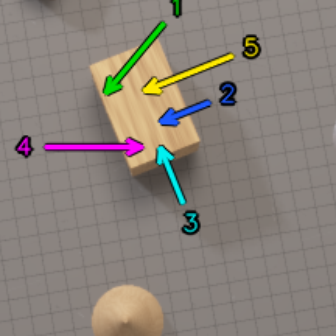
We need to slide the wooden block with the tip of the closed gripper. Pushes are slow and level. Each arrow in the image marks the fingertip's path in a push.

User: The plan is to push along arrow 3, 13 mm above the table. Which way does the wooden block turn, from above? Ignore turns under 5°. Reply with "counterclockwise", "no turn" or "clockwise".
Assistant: no turn

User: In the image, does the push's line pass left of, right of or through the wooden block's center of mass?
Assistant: Through it

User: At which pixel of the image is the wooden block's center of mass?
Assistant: (144, 109)

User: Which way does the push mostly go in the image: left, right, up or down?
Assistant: up
